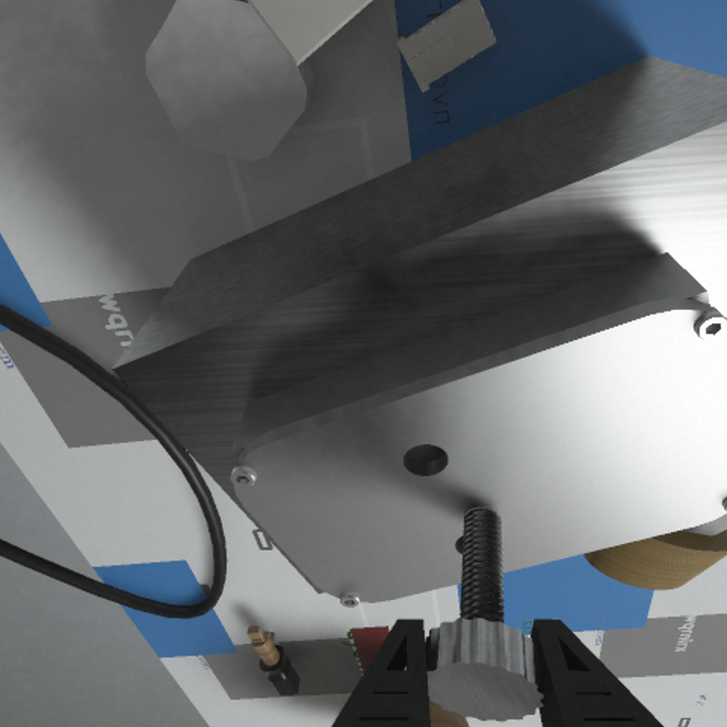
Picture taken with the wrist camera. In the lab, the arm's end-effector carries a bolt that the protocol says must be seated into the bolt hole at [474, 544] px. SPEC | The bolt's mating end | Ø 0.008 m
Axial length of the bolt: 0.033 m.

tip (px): (482, 517)
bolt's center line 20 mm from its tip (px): (481, 611)
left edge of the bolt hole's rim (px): (455, 547)
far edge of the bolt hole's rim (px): (476, 556)
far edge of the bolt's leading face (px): (484, 529)
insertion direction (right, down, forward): [0.01, -0.54, 0.84]
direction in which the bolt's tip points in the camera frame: [0.16, -0.53, 0.83]
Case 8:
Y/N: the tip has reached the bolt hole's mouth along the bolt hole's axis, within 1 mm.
yes
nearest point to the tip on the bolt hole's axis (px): (475, 547)
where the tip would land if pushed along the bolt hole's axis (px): (482, 514)
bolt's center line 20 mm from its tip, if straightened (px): (499, 613)
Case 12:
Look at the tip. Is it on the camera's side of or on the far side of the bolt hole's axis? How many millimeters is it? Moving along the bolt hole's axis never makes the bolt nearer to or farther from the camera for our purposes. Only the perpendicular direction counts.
10 mm to the camera's side
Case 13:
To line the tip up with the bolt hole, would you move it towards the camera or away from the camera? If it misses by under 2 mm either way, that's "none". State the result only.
away
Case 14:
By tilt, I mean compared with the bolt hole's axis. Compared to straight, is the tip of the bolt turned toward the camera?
No
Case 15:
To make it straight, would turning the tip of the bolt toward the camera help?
Yes
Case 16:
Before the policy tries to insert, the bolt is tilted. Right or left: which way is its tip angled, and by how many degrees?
Right, 8.6 degrees
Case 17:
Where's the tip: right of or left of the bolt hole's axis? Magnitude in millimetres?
3 mm right
